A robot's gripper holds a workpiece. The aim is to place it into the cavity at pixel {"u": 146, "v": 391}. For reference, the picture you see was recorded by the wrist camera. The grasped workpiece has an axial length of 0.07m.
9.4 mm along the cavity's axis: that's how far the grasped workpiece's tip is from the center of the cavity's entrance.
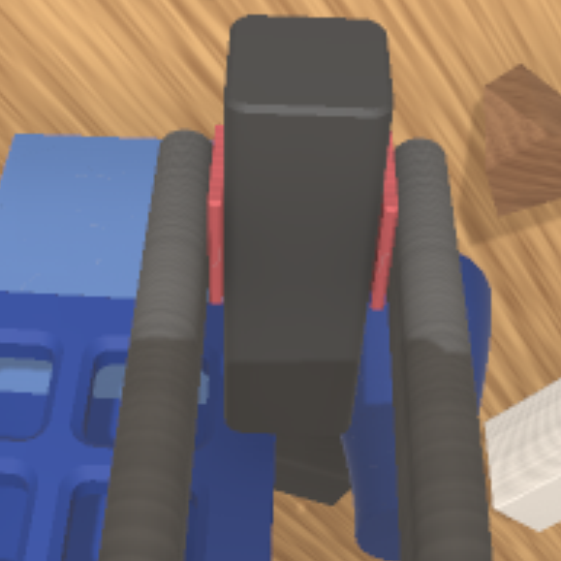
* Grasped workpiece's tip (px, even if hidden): [288, 386]
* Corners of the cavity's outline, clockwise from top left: [94, 342], [210, 348], [202, 444], [78, 437]
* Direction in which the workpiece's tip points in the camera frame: [0.00, 0.76, 0.66]
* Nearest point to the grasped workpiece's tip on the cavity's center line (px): [143, 360]
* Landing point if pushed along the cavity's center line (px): [286, 417]

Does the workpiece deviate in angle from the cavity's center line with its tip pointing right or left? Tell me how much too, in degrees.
0 degrees

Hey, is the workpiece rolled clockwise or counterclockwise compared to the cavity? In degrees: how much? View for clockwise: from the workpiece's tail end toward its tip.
0 degrees

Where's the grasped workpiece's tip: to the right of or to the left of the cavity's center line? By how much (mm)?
Right, 25 mm

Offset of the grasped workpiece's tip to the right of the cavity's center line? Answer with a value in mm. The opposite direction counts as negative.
25

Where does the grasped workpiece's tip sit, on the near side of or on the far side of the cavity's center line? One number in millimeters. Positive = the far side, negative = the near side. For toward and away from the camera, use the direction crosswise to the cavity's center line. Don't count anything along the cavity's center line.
-6

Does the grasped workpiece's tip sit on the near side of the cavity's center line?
Yes
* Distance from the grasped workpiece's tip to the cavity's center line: 26 mm
